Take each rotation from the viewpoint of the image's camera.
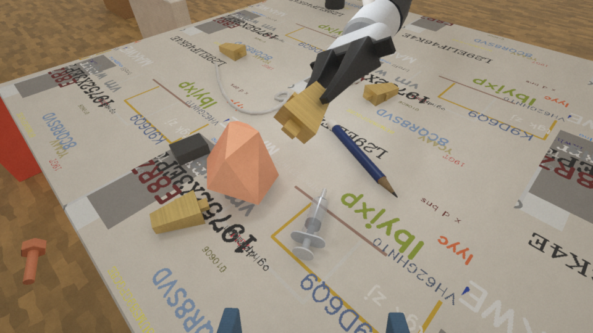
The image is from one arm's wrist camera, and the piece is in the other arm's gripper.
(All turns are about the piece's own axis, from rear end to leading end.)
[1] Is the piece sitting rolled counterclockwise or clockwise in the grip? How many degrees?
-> 26° counterclockwise
